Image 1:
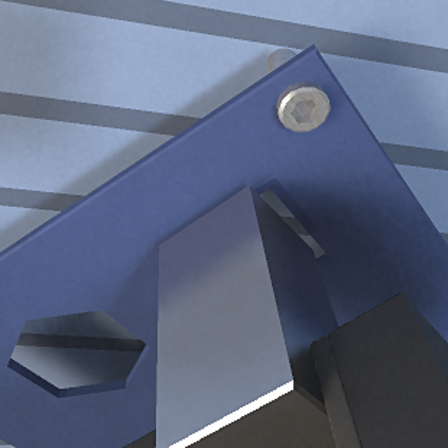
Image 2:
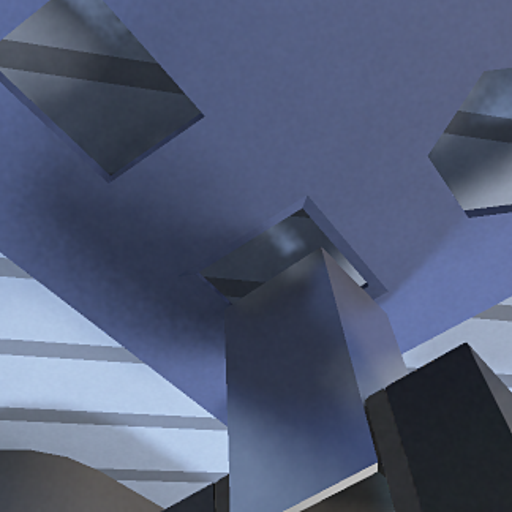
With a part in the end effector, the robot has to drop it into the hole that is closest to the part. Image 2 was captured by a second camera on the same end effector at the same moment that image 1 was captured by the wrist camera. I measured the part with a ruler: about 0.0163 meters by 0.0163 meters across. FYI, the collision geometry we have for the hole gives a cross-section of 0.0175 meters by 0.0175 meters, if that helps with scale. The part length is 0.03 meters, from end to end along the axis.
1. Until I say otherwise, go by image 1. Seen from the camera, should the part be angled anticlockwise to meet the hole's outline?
No
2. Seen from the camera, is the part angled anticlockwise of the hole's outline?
Yes
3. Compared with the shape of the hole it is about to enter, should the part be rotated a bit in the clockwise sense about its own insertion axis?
Yes
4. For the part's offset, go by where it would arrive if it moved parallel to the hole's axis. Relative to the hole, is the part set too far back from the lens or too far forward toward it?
Too far forward toward the lens, 4.0 mm.
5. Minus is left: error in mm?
-2.3 mm
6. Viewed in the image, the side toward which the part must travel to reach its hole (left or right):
Right
